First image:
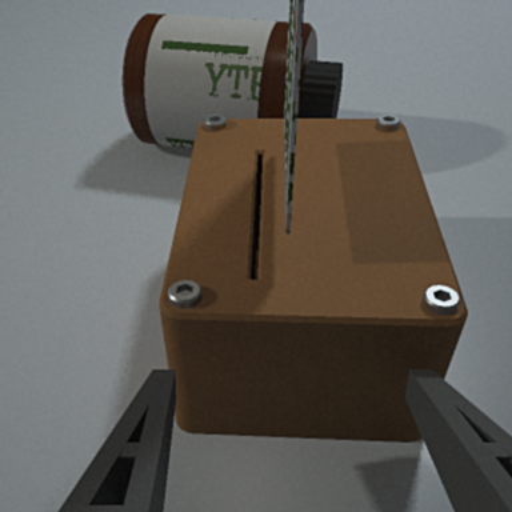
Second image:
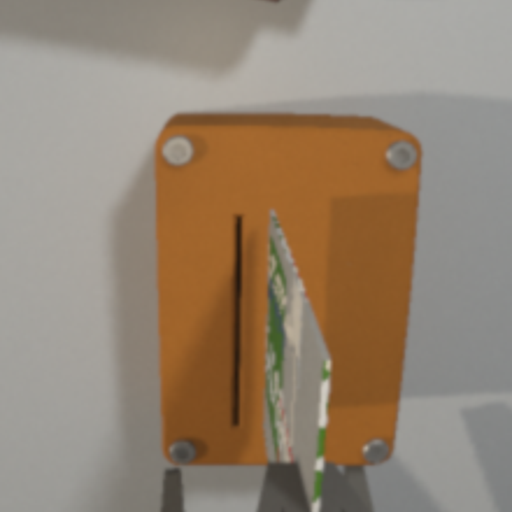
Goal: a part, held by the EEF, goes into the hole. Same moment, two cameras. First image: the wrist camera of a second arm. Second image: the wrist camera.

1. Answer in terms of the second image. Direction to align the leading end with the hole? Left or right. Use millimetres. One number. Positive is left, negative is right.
7
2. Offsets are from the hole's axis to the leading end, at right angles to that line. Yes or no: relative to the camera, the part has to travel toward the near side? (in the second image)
No
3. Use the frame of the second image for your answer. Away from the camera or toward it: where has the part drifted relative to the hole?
Toward it
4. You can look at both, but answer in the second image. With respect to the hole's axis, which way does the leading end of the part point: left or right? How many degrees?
0°
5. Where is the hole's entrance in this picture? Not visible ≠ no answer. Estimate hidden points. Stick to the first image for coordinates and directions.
(257, 205)
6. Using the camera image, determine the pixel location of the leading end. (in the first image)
(286, 167)
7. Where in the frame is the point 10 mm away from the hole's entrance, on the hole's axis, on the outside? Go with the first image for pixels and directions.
(258, 169)
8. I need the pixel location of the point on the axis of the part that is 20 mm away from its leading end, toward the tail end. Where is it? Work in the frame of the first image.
(291, 84)
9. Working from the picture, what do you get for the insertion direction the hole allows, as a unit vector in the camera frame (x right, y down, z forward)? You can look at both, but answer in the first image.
[0.03, 0.72, 0.70]
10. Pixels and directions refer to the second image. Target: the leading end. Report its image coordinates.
(268, 323)
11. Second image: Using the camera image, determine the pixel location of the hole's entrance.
(237, 327)
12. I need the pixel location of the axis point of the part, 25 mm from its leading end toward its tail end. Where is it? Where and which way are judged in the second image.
(277, 366)
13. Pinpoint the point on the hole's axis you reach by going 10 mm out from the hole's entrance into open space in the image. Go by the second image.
(239, 342)
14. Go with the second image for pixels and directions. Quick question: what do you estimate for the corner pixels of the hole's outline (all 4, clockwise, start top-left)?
(235, 220), (242, 220), (239, 424), (233, 424)
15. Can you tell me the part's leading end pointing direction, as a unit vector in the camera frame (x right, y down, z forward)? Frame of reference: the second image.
[0.00, -0.43, 0.90]
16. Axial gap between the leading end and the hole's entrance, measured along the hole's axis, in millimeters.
8 mm
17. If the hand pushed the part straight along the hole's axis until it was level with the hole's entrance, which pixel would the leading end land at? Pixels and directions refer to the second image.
(266, 312)
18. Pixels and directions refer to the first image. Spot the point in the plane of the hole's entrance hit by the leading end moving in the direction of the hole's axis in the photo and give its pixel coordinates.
(285, 197)
